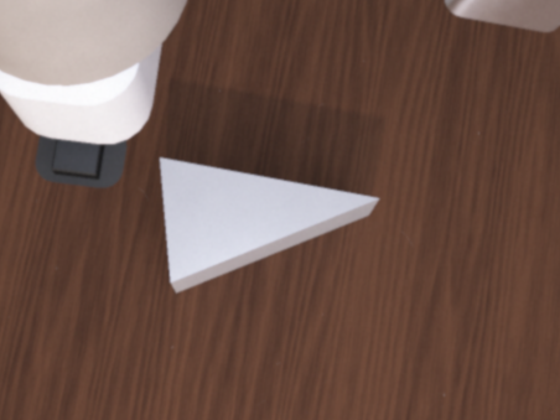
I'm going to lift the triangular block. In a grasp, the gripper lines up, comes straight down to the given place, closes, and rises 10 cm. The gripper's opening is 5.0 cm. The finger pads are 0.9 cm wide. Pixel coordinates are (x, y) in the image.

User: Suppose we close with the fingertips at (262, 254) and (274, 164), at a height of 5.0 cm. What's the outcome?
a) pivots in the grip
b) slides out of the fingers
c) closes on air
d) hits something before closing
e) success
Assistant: c
